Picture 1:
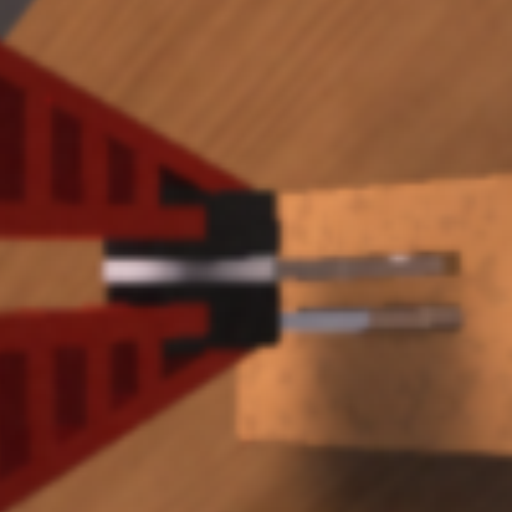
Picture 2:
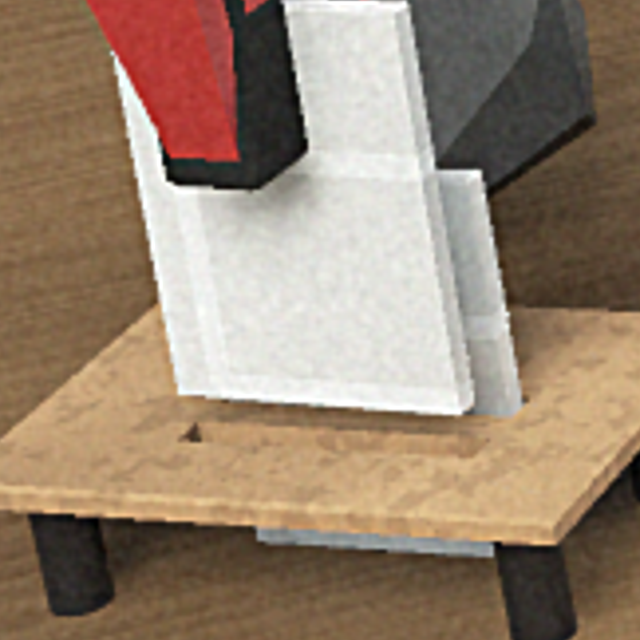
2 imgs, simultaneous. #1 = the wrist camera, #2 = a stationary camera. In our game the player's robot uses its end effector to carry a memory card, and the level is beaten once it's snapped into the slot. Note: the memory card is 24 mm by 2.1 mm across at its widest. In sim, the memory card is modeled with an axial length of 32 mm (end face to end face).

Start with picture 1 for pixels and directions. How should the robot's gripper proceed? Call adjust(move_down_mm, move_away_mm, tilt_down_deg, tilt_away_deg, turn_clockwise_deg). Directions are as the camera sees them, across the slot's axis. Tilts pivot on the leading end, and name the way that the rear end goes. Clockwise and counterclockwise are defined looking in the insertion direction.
adjust(0.0, 0.0, -2, 0, -2)
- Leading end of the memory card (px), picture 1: x=359, y=266
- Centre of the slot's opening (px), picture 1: x=375, y=266
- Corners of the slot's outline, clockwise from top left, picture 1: x=295, y=258, x=460, y=249, x=461, y=275, x=295, y=281
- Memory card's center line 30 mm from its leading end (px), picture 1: x=196, y=270
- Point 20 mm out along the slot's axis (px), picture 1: x=274, y=264
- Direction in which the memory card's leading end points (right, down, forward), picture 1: [0.66, -0.01, 0.75]
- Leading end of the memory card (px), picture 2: x=325, y=400
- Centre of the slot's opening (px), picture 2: x=333, y=439
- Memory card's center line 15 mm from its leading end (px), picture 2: x=292, y=216
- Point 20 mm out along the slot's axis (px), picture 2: x=285, y=197
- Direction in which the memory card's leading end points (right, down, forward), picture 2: [0.08, 0.94, 0.33]
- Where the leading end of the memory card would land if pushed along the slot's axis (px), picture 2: x=333, y=439
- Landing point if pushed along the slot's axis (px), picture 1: x=375, y=266
